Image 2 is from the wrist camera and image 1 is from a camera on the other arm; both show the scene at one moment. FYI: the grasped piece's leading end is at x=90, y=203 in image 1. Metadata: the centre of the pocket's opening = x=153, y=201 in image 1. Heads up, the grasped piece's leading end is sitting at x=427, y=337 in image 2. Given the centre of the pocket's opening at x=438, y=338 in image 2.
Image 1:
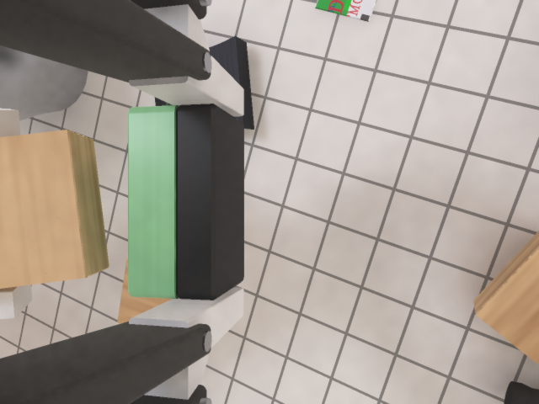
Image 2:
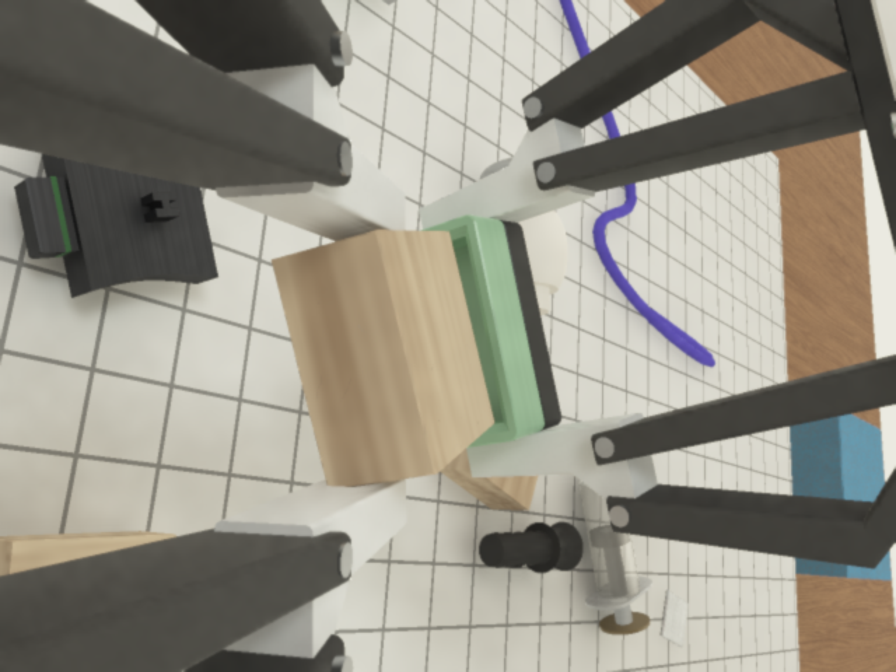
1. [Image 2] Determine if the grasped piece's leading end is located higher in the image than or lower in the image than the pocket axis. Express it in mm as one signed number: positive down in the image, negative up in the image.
-0.5
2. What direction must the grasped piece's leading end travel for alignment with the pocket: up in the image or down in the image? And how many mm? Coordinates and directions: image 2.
Down, 0.5 mm
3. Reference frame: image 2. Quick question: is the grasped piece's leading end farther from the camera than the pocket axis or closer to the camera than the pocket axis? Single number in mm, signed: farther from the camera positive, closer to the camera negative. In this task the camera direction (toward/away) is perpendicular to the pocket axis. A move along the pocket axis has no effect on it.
-7.7
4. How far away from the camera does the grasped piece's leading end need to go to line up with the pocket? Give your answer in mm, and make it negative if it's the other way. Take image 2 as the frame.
7.7
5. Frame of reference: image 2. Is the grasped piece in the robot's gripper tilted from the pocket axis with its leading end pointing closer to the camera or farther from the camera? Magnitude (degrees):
Farther, 14 degrees
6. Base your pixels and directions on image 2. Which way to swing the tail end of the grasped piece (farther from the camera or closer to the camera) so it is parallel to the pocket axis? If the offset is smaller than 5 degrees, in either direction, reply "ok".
Farther
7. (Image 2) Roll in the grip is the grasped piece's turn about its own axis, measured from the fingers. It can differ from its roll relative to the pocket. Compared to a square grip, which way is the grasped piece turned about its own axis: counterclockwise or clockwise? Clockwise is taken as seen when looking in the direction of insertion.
Counterclockwise
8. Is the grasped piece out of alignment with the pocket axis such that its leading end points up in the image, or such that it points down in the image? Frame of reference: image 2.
Up
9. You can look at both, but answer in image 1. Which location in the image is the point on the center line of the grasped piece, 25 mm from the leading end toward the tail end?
x=4, y=213
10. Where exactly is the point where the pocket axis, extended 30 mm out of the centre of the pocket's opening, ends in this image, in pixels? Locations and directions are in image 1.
x=64, y=201
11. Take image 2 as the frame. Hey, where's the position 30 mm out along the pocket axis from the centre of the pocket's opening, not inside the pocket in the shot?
x=357, y=346
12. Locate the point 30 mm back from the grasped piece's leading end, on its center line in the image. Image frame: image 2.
x=370, y=358
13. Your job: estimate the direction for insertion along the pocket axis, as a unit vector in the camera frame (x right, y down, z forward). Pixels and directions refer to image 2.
[0.53, -0.05, 0.85]
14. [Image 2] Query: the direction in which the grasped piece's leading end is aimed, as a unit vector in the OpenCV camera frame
[0.31, -0.12, 0.94]
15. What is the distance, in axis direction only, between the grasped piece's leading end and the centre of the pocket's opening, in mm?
16.0 mm
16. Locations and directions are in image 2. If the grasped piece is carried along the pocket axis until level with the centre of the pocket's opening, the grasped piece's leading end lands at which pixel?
x=466, y=334
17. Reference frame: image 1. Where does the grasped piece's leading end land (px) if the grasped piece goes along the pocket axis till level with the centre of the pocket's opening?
x=141, y=203
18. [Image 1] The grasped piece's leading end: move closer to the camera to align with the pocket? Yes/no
No
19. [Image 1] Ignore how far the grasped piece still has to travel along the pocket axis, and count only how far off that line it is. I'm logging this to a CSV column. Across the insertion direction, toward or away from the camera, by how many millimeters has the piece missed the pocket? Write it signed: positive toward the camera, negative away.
7.7
